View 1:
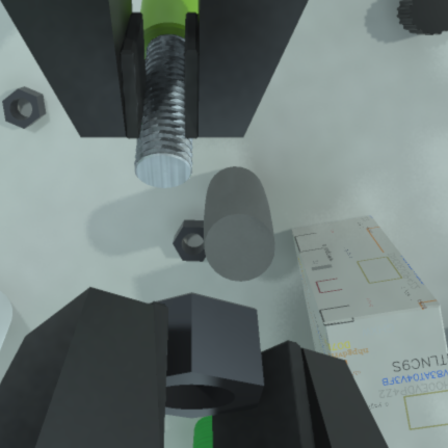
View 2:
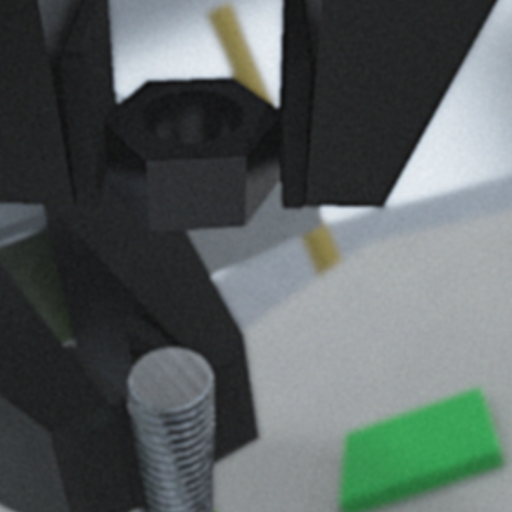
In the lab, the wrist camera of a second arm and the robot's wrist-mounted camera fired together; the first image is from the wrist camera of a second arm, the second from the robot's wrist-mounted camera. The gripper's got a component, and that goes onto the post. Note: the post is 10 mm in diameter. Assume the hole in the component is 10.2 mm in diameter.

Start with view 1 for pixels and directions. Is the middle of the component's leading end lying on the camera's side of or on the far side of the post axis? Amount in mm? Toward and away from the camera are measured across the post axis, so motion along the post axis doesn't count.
Camera's side, 2 mm

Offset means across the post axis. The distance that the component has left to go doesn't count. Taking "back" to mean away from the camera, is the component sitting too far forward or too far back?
too far forward

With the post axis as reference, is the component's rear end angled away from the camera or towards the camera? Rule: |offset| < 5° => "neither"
neither

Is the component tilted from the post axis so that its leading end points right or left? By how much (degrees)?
0°
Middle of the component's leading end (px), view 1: (191, 321)
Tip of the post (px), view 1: (163, 172)
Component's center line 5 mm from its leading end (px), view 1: (191, 364)
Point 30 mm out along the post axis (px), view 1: (152, 373)
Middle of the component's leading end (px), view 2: (194, 184)
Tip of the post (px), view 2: (170, 376)
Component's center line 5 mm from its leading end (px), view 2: (193, 144)
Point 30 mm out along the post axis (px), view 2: (160, 161)
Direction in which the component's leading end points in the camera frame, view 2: [-0.01, 0.85, 0.52]
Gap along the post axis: 24 mm
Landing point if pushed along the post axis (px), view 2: (198, 351)
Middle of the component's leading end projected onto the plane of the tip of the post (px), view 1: (191, 167)
